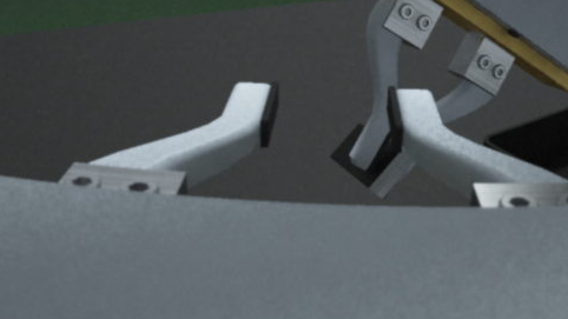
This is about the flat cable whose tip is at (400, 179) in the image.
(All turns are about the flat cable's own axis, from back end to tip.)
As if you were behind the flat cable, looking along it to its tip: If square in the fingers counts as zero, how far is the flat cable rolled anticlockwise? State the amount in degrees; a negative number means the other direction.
14.2
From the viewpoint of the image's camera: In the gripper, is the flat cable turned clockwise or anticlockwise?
Clockwise
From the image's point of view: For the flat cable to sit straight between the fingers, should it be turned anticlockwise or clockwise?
Anticlockwise
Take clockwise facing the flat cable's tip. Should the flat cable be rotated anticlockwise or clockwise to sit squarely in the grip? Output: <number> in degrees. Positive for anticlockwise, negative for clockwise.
14.2
